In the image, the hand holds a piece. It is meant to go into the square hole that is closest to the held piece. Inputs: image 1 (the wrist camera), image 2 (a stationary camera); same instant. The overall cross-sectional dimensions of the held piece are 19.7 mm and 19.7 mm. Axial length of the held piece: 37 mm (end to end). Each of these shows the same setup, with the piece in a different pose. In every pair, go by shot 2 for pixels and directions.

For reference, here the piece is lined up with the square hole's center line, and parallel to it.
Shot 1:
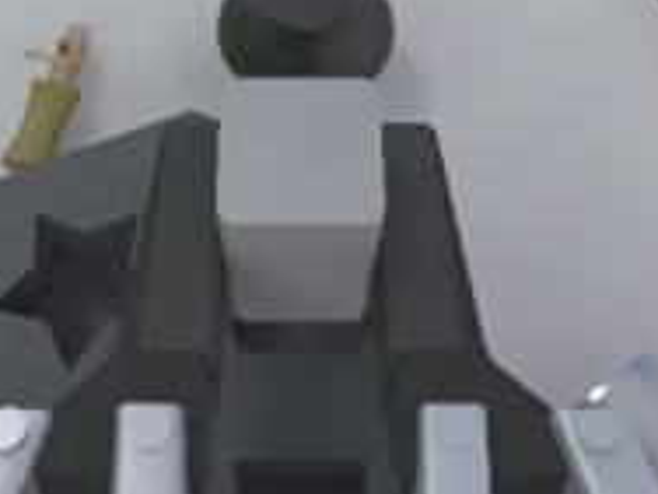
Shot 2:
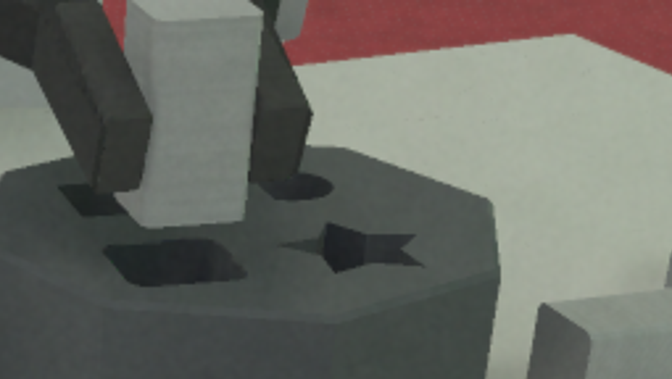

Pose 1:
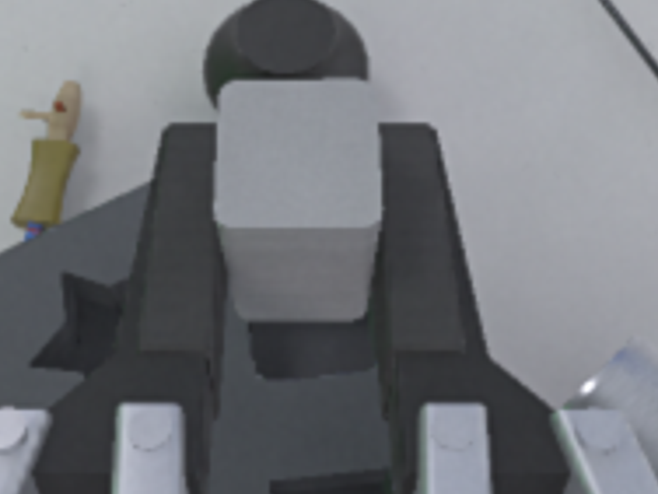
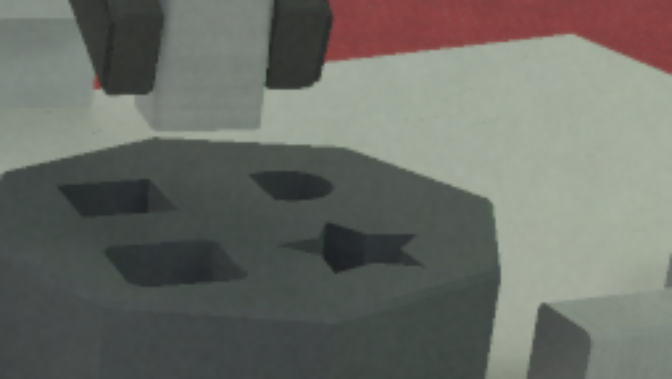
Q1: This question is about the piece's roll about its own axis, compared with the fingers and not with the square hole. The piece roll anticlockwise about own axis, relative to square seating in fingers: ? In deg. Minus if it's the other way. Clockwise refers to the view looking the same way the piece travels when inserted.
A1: 0
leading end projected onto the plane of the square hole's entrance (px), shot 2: [184, 260]
